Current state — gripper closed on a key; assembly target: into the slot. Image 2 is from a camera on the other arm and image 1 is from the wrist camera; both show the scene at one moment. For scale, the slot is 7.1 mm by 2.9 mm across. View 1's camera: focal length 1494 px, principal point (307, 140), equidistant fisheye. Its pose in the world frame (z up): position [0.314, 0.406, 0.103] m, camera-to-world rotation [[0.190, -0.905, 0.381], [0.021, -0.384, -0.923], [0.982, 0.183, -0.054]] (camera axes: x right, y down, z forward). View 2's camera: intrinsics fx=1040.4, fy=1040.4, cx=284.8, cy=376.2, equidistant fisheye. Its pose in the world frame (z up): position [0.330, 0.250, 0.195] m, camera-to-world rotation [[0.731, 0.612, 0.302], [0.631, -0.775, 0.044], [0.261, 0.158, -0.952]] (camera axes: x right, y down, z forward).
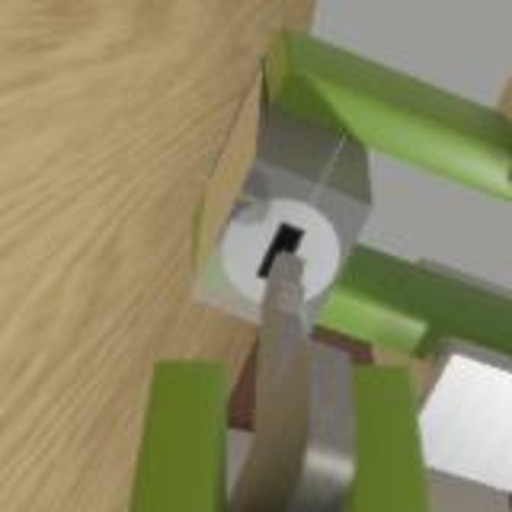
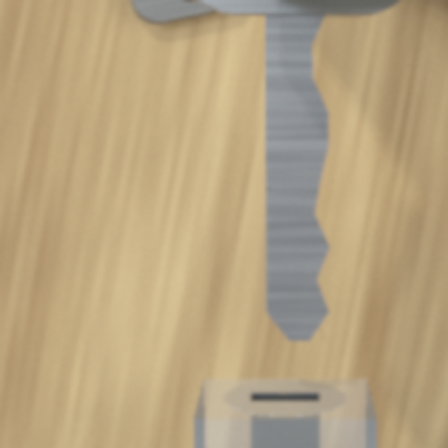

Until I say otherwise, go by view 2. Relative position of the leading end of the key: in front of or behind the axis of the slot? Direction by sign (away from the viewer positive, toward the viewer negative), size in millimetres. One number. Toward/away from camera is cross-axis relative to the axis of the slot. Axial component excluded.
0.1
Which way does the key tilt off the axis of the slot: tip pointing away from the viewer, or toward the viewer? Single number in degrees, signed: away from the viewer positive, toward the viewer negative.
0
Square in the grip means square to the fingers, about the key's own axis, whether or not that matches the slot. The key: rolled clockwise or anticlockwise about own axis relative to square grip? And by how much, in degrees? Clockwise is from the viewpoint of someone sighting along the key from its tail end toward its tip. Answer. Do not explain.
clockwise, 20°
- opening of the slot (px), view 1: (280, 253)
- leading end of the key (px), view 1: (284, 267)
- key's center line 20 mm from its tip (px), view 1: (281, 360)
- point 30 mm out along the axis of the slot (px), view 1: (275, 393)
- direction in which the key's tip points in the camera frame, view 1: [0.00, -0.35, 0.94]
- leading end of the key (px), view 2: (298, 338)
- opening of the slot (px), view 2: (285, 397)
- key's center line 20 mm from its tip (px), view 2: (299, 140)
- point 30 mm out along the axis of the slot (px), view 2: (285, 102)
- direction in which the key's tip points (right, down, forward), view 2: [0.00, 0.96, 0.28]
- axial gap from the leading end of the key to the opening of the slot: 6.3 mm
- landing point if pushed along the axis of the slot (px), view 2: (298, 397)
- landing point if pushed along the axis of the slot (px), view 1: (284, 242)
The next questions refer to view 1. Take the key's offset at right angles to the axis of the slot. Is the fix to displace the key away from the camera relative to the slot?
Yes
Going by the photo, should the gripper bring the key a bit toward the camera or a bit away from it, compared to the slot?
A bit away from the camera, 1.3 mm.
